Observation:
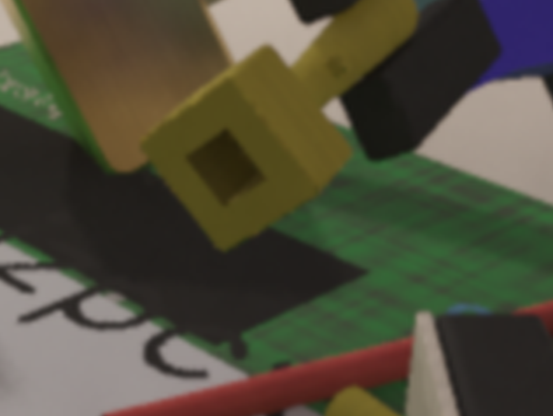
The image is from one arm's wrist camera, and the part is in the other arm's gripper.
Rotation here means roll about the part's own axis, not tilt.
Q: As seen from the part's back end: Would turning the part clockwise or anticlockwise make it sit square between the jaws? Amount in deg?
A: 12° anticlockwise
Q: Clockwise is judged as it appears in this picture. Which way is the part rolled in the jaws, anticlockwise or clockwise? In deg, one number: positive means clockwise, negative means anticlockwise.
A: -12
